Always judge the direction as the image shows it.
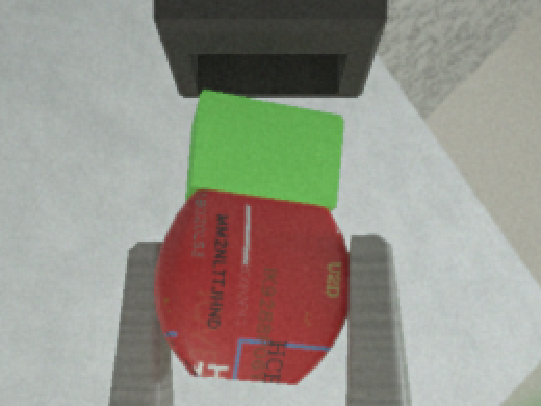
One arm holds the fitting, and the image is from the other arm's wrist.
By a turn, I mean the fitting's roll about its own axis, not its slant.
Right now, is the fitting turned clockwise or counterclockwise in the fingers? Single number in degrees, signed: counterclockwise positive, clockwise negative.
-31.0
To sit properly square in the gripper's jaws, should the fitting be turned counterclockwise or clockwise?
counterclockwise
